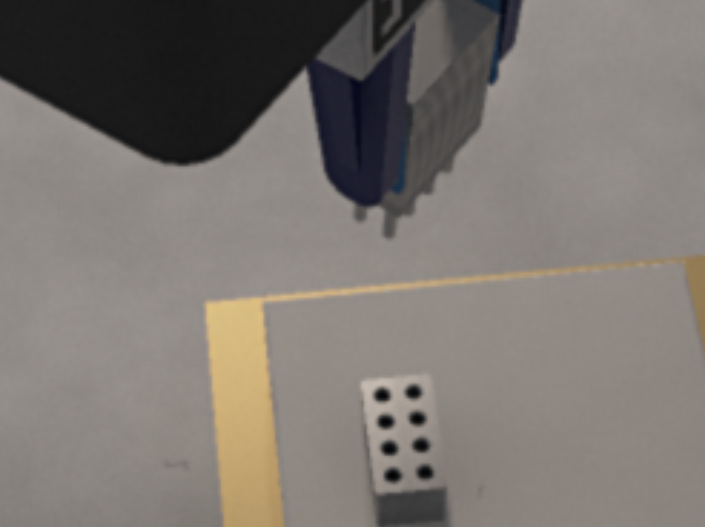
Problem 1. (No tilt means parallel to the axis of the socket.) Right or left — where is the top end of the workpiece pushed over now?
It is pushed over to the right.
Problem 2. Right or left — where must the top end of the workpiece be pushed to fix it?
It must be pushed to the left.
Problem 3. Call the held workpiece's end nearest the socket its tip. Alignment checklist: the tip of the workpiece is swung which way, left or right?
left
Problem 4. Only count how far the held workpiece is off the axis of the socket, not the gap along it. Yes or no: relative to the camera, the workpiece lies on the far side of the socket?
Yes
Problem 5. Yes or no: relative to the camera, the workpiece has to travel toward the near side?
Yes
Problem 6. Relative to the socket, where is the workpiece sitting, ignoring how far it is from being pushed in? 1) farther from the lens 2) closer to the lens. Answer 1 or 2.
1
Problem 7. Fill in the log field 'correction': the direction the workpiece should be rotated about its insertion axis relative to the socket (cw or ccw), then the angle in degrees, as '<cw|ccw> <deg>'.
ccw 41
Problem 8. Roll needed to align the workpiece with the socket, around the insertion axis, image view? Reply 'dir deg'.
ccw 41
